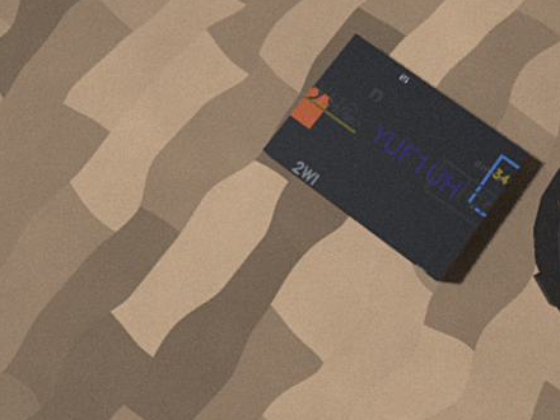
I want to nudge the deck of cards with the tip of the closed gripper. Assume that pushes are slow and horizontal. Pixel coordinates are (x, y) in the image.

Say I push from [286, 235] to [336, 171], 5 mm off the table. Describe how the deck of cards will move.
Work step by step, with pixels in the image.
In the image, it goes mostly up.
The center of mass is at [395, 155].
The push's line passes left of the center of mass.
Pushing up, left of the center of mass, turns it clockwise.
Answer: It slides, and turns clockwise by about 15° (seen from above).
